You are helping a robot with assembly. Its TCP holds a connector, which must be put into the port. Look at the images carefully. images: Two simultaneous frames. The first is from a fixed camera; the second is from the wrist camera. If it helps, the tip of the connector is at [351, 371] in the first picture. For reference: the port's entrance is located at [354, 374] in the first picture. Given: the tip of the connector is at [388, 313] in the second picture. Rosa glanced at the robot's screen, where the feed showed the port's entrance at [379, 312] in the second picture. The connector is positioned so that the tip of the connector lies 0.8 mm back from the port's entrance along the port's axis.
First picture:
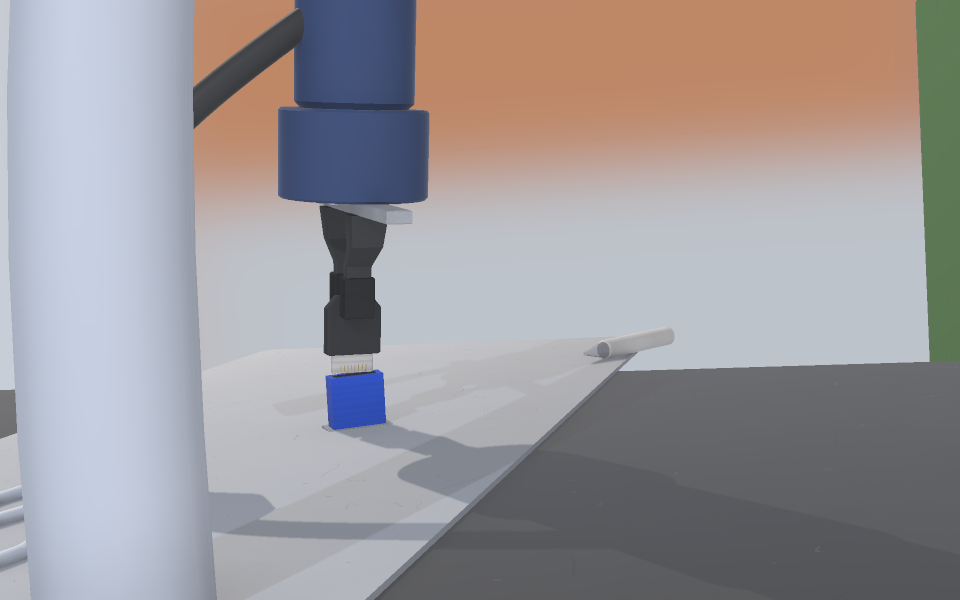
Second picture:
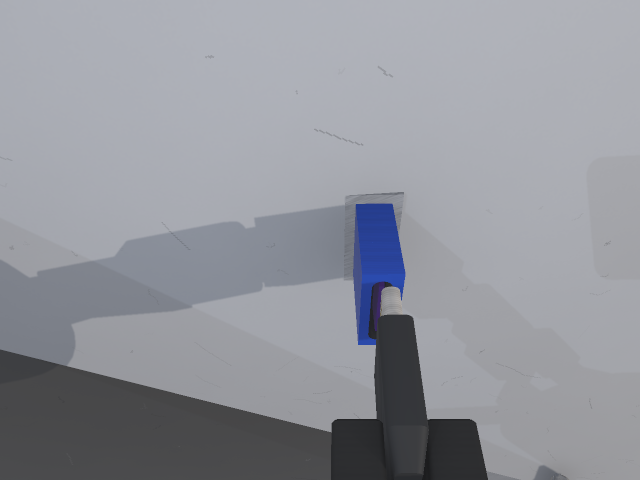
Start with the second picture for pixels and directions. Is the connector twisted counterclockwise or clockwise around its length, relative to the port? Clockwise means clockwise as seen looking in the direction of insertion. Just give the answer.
counterclockwise
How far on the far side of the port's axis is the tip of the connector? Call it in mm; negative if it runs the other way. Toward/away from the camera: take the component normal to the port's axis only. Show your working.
The second picture: tip at [388, 313], port at [379, 312]
The first picture: tip at [351, 371], port at [354, 374]
Let g be the gap along the axis, d the offset away from the second picture's camera, and s the offset to the right in the second picture
s ≈ 2.0 mm
In the second picture it looks 0.4 mm out along the axis: 0.79 g + 0.62 d - 0.01 s = 0.4
In the first picture it looks -1.1 mm across the axis (right is positive): 0.91 d - 0.41 s = -1.1
Solving: g = 0.8 mm, d = -0.3 mm
Answer: -0.3
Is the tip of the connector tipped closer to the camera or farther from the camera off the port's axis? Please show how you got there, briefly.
If it were straight, the connector would be seen about 52° from end-on
It's seen about 56° from end-on
Its tail end leans 56 - 52 = 4° farther from the camera, so its tip points closer to the camera
Answer: closer
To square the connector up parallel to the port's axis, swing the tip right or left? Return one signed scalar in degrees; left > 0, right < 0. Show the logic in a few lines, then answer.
Tip at [388, 313]
30 mm back along its center line: [400, 442]
If it were straight, that would be at [405, 438]
The difference has a component of 5.2 px left
At about 5.26 px/mm, that's 5.2 / 5.26 = 1.0 mm
Its tail end leans asin(1.0 / 30) = 2° that way, so its tip points right
Answer: 2
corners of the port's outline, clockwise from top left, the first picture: [331, 375], [374, 370], [377, 372], [334, 377]
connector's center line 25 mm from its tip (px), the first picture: [352, 321]
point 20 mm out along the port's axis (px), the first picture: [352, 334]
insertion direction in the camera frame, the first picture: [0.04, 0.99, 0.16]
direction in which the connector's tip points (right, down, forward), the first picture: [-0.03, 0.99, 0.16]
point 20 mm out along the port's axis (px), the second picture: [388, 388]
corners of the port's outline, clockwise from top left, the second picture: [372, 282], [393, 281], [386, 339], [367, 339]
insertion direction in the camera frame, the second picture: [0.00, -0.68, 0.74]
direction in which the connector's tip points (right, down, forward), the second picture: [0.02, -0.72, 0.69]
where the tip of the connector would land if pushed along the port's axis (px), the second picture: [388, 310]
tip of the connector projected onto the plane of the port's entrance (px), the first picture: [352, 373]
